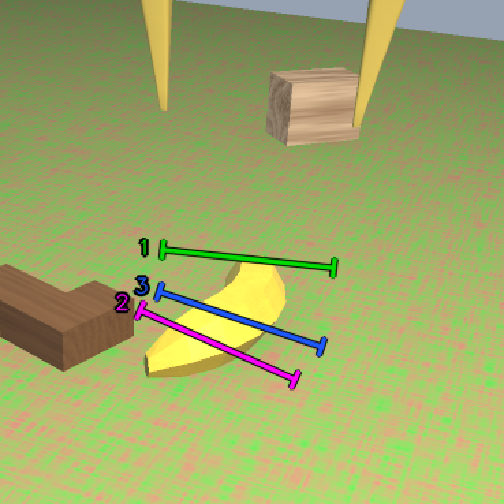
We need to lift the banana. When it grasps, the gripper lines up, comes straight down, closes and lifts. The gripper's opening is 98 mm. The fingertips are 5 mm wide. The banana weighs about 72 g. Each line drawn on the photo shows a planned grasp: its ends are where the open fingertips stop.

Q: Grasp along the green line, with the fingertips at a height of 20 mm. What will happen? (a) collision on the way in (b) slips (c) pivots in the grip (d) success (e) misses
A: b
